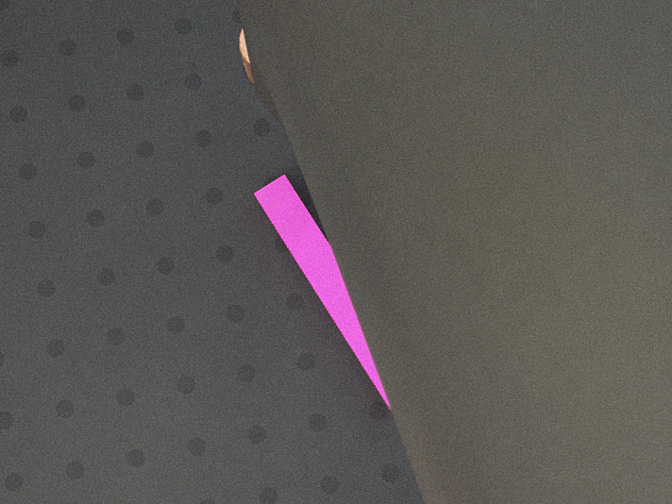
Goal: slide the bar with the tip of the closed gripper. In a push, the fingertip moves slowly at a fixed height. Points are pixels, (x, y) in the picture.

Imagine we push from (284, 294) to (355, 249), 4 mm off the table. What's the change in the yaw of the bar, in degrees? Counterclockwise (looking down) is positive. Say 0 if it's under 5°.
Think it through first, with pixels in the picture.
In the picture, it goes mostly right.
The center of mass is at (340, 297).
The push's line passes above the center of mass.
Pushing right, above the center of mass, turns it clockwise.
Answer: -28
